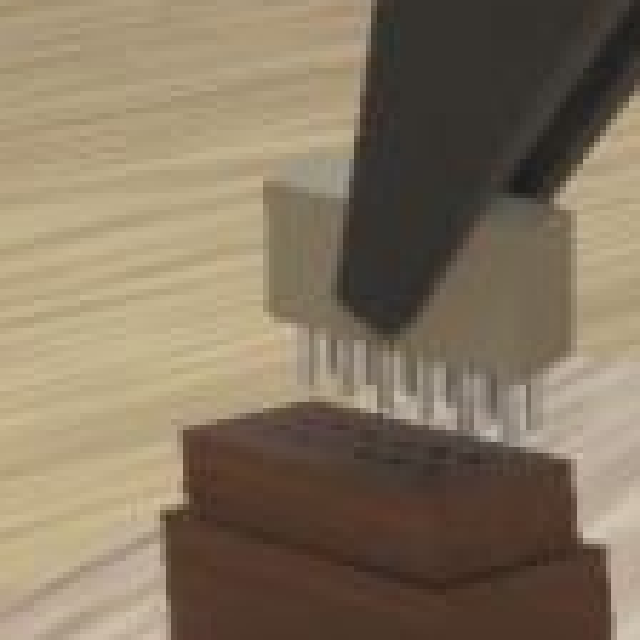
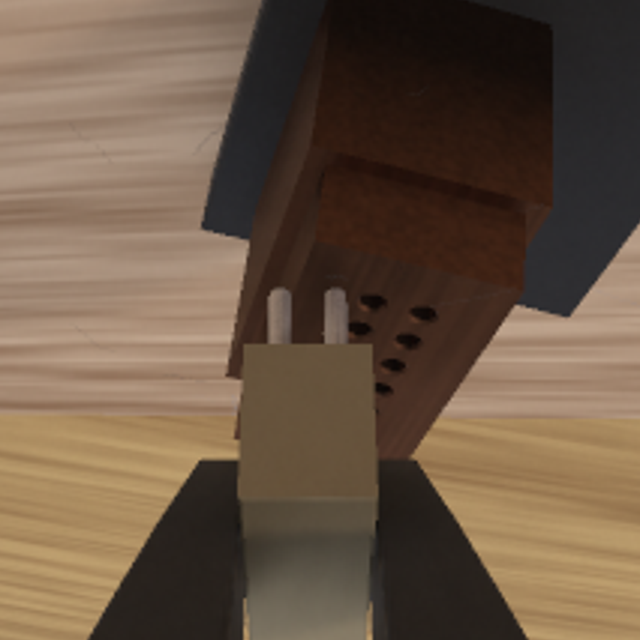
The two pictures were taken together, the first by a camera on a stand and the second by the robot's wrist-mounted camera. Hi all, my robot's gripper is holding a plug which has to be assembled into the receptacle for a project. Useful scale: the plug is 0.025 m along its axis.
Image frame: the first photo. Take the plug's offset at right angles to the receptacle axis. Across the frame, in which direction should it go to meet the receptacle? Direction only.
left

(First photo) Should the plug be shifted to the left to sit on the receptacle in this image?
Yes

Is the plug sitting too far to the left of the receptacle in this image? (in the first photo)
No

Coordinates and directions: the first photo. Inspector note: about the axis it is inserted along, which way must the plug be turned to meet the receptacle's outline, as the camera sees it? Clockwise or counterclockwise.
clockwise

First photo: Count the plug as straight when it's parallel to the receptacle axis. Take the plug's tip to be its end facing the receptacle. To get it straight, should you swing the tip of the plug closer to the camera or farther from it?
closer

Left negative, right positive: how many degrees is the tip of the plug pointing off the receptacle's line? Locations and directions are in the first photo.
-2.7°

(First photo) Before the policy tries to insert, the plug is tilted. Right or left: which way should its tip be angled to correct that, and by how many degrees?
Right, 2.7 degrees

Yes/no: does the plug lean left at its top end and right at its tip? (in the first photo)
no

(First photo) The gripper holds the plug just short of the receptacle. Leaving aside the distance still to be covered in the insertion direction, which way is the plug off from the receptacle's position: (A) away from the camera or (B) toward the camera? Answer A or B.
A

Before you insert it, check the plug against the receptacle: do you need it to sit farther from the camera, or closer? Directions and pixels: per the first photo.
Closer
